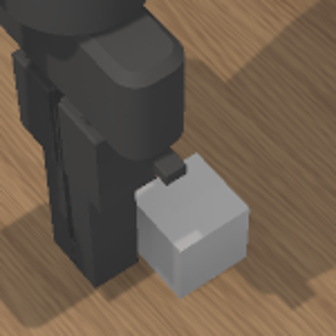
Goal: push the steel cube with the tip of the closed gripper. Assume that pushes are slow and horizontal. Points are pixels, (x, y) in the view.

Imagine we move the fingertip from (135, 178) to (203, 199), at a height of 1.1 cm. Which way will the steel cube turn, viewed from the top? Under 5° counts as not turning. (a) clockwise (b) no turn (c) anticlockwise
a

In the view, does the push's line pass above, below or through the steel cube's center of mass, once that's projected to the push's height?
Above it

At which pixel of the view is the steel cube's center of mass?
(188, 226)
